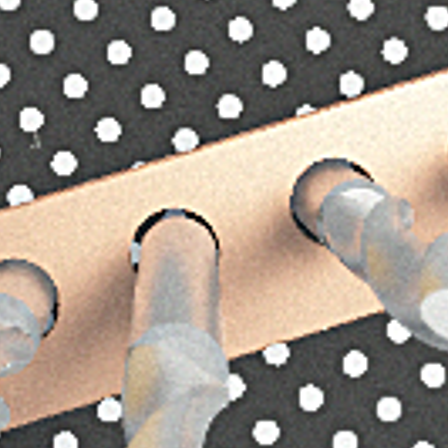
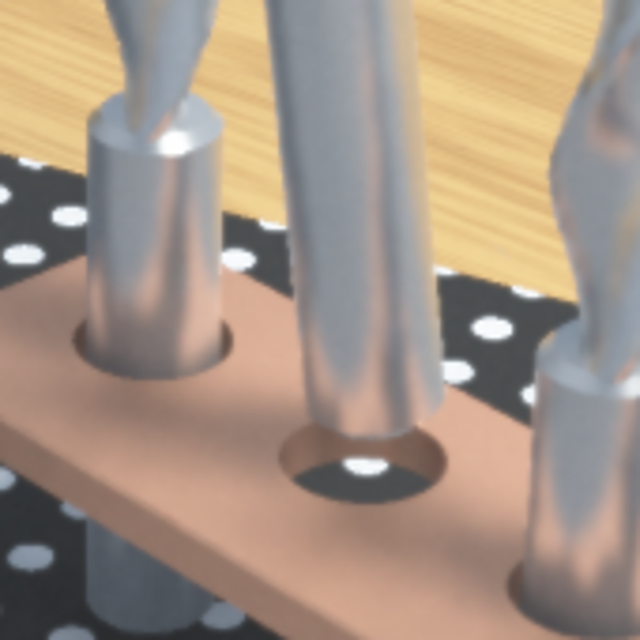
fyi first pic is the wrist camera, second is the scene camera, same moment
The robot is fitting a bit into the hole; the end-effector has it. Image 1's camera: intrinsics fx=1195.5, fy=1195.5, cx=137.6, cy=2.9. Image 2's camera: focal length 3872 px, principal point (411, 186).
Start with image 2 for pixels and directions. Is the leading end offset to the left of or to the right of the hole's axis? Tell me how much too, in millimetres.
1.0 mm right
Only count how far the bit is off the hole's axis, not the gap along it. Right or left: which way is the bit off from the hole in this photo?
It's off to the right.
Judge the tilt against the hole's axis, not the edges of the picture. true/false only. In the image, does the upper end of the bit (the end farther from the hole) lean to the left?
true
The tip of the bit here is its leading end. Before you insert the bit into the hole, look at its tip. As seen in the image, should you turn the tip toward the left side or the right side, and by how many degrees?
The left side, 6 degrees
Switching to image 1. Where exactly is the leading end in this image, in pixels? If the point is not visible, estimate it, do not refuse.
(178, 253)
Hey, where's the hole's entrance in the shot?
(174, 253)
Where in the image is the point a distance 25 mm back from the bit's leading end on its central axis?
(177, 299)
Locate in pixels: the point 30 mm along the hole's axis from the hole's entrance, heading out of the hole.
(179, 286)
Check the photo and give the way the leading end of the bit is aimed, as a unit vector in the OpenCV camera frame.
[0.04, -0.07, 1.00]
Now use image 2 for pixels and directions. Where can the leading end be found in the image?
(376, 408)
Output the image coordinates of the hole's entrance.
(363, 458)
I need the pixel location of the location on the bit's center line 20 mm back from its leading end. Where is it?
(358, 220)
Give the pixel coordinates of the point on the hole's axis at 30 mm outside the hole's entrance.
(374, 171)
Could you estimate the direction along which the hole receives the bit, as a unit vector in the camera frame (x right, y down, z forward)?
[-0.04, 0.89, 0.46]
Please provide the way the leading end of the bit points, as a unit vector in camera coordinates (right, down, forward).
[0.07, 0.87, 0.48]
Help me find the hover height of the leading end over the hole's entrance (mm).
5.4
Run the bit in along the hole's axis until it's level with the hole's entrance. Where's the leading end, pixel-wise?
(374, 459)
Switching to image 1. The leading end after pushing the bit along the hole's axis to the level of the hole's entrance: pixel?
(177, 247)
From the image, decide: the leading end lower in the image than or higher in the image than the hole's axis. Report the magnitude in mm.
0.9 mm higher
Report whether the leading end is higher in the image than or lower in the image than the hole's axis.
higher
